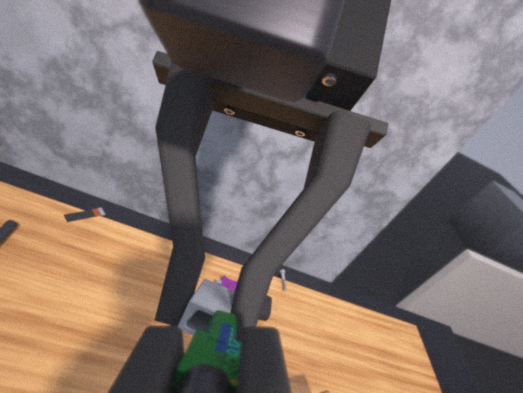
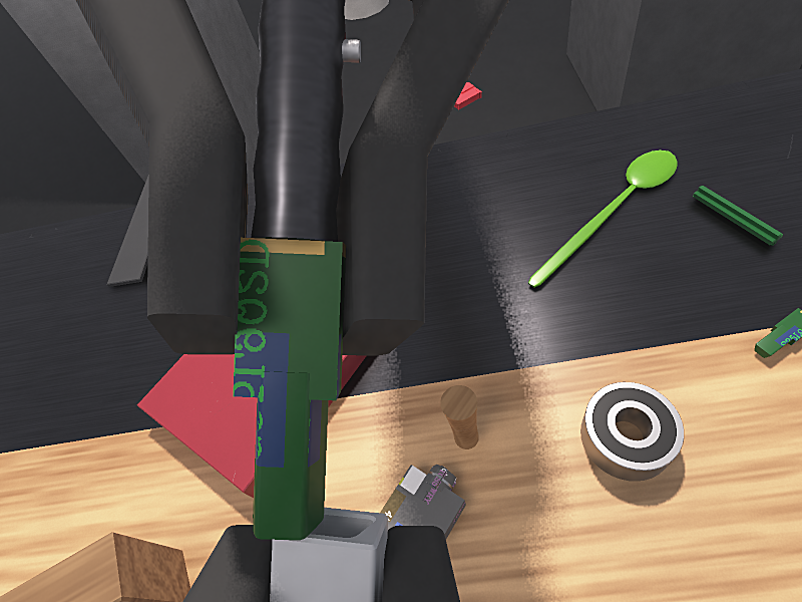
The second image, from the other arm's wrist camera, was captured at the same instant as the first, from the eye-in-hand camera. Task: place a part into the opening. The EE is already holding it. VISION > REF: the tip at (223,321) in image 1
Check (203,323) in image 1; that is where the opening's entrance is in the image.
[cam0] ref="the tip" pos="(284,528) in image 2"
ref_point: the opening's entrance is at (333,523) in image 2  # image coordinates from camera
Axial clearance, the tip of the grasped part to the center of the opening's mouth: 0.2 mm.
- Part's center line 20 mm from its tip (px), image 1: (214,354)
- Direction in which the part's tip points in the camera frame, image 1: [-0.02, 0.02, 1.00]
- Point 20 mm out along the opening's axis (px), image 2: (341,360)
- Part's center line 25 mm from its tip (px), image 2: (292,317)
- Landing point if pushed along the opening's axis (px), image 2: (284,530)
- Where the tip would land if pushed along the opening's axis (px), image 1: (223,320)
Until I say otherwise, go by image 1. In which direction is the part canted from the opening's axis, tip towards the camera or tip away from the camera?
Away
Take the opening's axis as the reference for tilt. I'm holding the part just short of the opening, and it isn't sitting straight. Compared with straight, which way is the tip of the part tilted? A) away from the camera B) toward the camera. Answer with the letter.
A
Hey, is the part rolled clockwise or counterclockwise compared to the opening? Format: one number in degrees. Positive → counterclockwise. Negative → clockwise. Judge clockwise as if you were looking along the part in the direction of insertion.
9
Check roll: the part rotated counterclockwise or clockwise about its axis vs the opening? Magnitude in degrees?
9° counterclockwise
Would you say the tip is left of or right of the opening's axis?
Right
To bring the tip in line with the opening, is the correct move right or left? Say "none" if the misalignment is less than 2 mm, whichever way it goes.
Left
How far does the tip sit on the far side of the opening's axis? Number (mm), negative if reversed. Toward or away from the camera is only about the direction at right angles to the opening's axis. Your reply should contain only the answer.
-2.7
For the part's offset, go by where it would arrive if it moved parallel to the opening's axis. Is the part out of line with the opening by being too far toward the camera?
Yes
